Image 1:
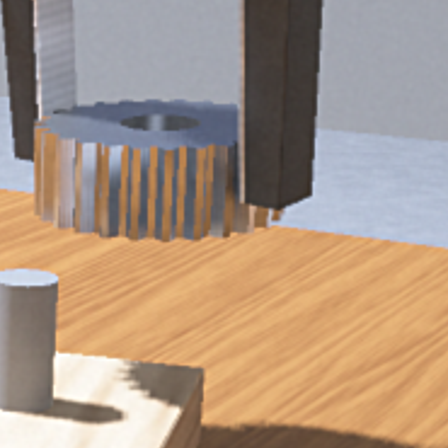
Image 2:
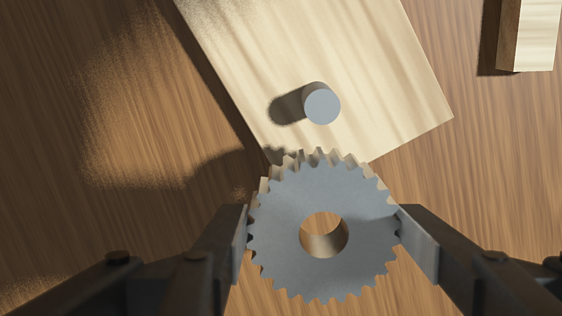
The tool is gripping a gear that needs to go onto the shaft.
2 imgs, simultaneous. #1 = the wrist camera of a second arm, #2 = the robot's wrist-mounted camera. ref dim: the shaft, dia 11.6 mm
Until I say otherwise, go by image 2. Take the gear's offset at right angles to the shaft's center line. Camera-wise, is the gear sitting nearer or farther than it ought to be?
farther

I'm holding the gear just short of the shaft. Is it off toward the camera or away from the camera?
It's off away from the camera.

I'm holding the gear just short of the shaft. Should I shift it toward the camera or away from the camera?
I should shift it toward the camera.

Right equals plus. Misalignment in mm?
-11.2 mm

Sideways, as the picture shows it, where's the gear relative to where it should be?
Too far left

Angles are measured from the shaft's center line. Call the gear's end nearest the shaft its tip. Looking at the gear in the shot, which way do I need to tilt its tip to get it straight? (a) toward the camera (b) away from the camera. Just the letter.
a
